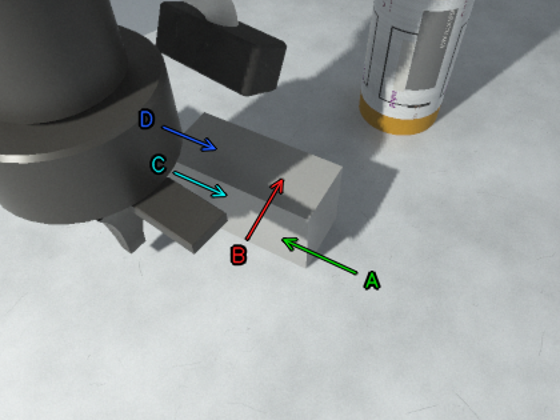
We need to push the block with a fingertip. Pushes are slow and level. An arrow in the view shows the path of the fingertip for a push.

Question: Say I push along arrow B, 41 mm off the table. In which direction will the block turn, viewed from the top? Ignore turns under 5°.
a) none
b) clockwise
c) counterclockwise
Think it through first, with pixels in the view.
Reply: The push goes from (247, 238) to (281, 180).
In the view, it goes mostly up.
The center of mass is at (254, 189). Projected to the push's height, it's at (252, 167).
The push's line passes right of the center of mass.
Pushing up, right of the center of mass, turns it counterclockwise.
Answer: c
